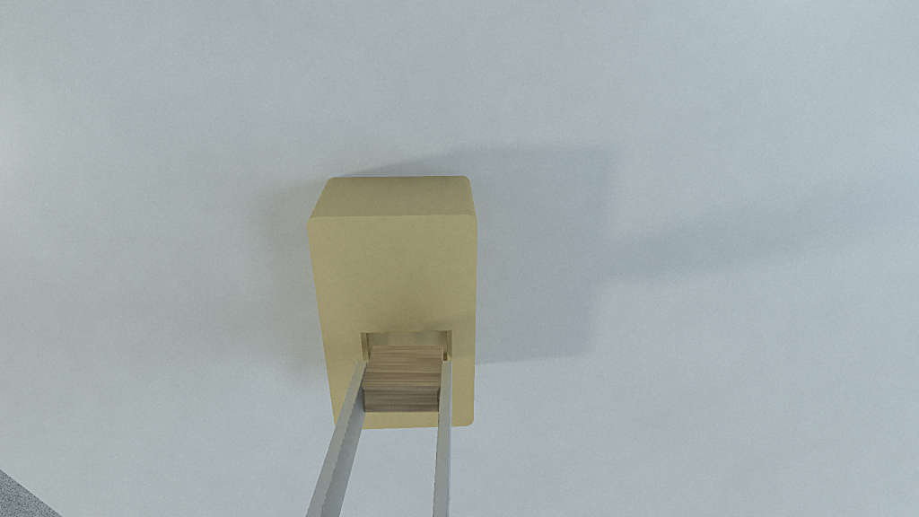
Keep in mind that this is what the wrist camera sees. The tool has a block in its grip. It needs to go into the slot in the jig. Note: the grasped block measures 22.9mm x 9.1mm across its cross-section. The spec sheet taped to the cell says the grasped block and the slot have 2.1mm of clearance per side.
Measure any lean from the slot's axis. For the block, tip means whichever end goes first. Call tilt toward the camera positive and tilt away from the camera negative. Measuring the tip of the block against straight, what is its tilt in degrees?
-7°
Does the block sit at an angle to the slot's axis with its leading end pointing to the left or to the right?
right
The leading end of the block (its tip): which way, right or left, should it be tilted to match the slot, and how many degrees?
Left, 3°
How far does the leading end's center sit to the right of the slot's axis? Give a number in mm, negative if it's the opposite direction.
0.6
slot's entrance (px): (407, 351)
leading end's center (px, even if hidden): (408, 356)
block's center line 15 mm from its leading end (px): (404, 381)
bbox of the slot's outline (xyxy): [365, 334, 447, 367]
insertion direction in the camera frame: [-0.04, -0.47, 0.88]
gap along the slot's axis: 2.9 mm
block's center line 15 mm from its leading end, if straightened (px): (406, 386)
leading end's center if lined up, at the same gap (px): (407, 356)
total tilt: 8°
